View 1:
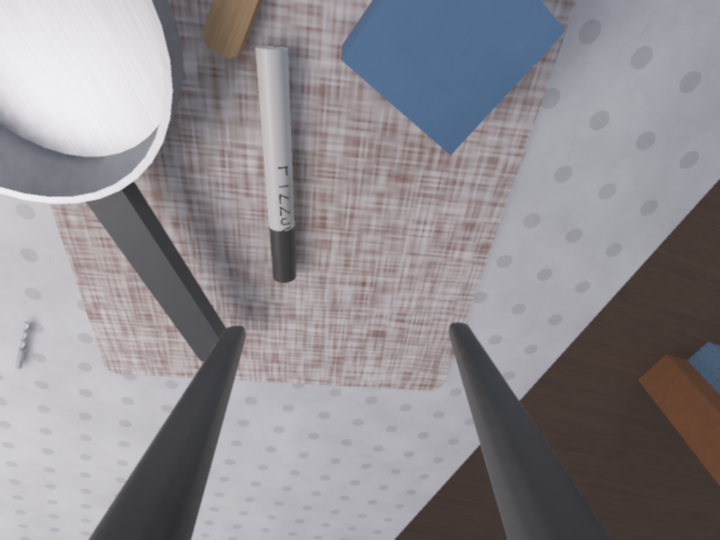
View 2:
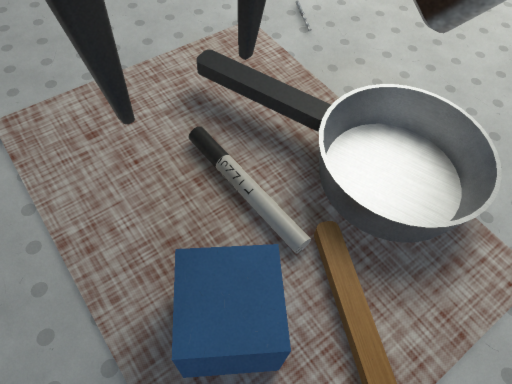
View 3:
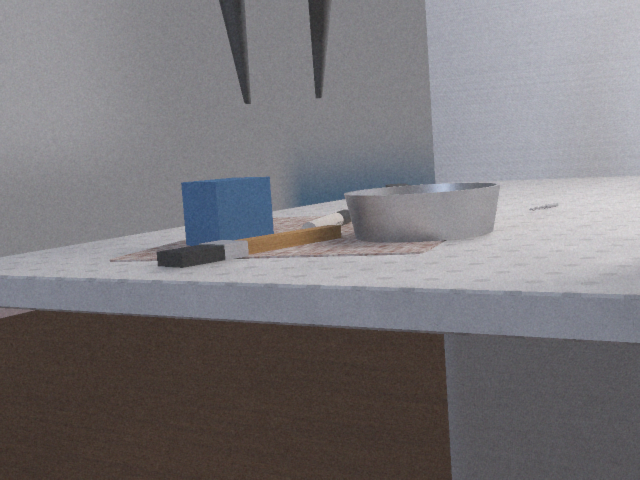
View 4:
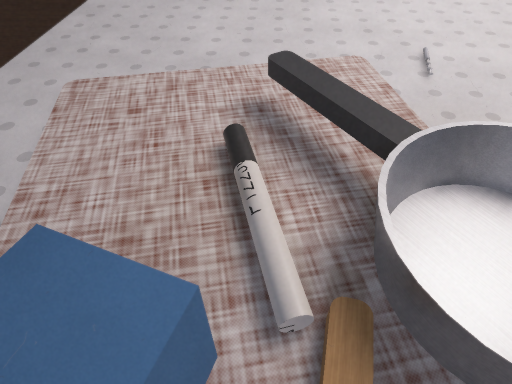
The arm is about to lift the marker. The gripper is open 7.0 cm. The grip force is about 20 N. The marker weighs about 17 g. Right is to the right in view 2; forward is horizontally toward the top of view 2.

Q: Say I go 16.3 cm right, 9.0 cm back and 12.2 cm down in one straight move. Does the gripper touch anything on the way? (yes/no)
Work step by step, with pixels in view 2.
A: Path of the gripper's tip: [190, 85] to [437, 328]
Height above the table: 13.6 cm to 1.4 cm
Nothing is in the way.
Answer: no
